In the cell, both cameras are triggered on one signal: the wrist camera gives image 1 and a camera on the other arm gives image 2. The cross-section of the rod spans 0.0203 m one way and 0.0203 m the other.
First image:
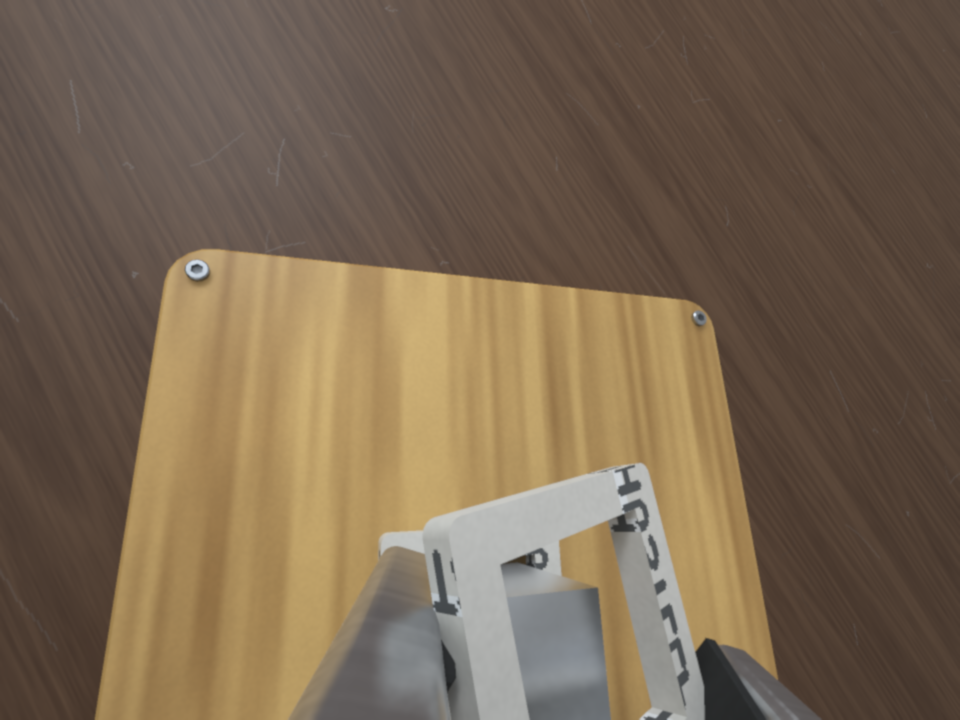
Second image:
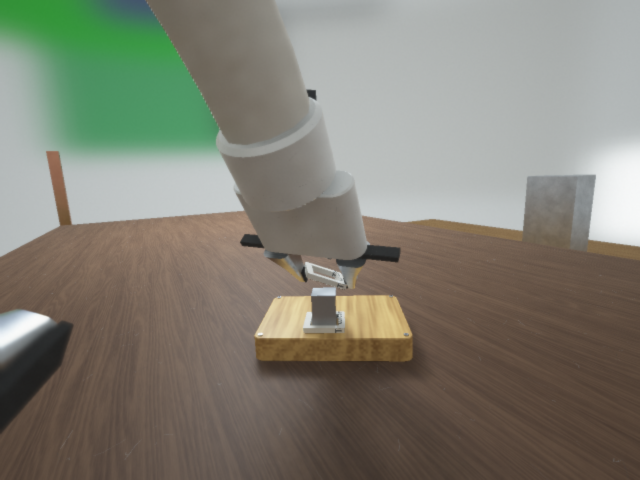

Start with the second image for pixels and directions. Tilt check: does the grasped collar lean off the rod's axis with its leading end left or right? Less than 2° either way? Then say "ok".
left
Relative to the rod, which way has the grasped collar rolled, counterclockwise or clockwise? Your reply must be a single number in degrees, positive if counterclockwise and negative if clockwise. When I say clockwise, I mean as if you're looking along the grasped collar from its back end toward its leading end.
10
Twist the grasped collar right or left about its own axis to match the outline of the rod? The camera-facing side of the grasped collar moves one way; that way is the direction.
left
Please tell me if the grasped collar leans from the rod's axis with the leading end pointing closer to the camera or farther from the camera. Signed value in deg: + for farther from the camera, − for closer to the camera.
-1
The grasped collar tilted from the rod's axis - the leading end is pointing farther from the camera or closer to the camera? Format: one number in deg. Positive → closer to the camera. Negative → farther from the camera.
1
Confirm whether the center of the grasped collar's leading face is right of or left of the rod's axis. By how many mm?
0.3 mm right
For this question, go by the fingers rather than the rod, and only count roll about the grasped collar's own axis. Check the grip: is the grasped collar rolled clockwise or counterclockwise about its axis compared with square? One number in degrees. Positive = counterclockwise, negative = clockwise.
30
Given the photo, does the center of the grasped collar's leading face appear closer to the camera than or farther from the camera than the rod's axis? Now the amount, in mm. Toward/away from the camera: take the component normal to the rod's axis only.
6.8 mm farther
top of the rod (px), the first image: (537, 680)
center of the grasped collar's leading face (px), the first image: (570, 642)
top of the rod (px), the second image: (323, 291)
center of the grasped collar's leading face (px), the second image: (323, 277)
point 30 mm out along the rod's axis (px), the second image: (322, 257)
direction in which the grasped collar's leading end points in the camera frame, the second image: [-0.34, 0.93, 0.18]
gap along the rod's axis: 10.2 mm
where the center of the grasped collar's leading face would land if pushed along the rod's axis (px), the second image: (324, 288)
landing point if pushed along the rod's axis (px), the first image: (533, 621)
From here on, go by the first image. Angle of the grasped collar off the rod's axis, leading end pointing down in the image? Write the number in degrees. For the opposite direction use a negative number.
3
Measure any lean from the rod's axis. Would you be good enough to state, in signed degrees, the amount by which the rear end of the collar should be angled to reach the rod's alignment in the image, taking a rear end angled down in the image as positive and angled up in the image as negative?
+3°
